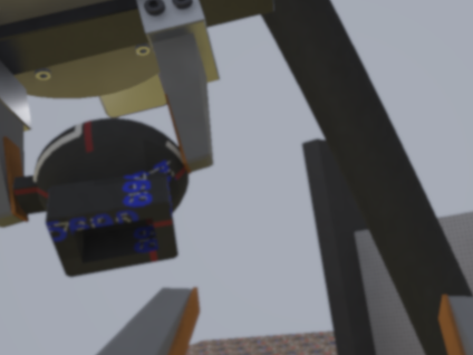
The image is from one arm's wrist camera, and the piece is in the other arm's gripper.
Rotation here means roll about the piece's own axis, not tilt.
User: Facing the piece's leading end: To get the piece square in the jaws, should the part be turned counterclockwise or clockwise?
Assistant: counterclockwise
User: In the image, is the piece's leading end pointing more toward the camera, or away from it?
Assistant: toward
